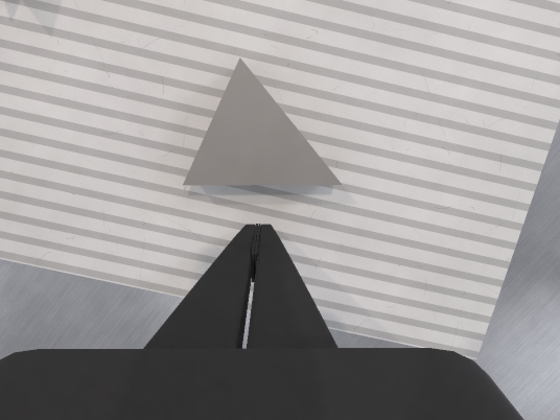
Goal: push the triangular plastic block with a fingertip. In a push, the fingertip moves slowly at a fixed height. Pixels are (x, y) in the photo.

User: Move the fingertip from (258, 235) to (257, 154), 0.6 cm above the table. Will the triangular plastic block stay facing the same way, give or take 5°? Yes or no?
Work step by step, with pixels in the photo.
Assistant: In the photo, it goes mostly up.
The center of mass is at (256, 141).
The push's line passes through the center of mass.
Pushing up, through the center of mass, slides it with almost no turn.
Answer: Yes
